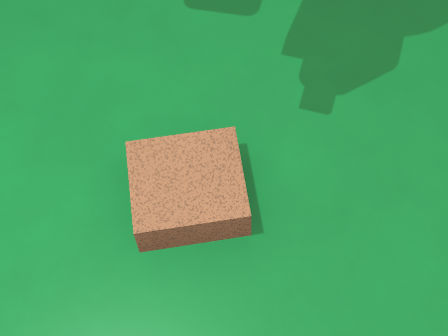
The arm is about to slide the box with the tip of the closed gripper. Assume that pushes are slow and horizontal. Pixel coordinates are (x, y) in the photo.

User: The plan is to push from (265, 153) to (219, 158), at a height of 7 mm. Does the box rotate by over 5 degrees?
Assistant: Yes
